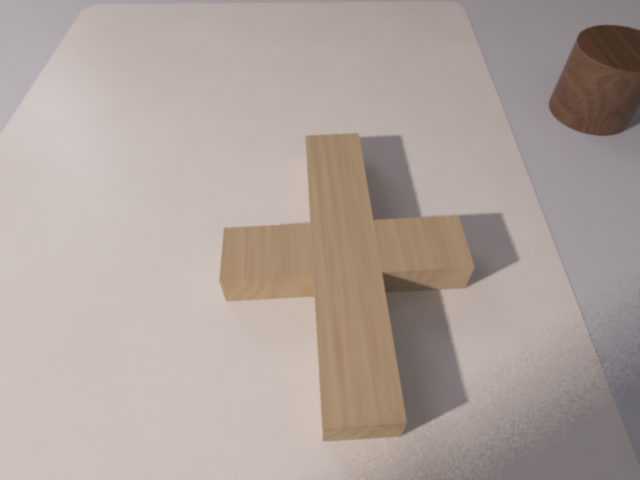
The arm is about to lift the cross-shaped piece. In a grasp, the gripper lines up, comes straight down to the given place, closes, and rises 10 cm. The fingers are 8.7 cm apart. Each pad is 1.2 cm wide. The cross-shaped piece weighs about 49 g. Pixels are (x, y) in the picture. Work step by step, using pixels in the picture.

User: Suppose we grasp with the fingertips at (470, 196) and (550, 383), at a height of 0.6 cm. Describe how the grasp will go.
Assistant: Way in: clear.
Between the pads: nothing. They close 0.7 cm to the side of it.
Answer: The fingers miss it, and close on air.
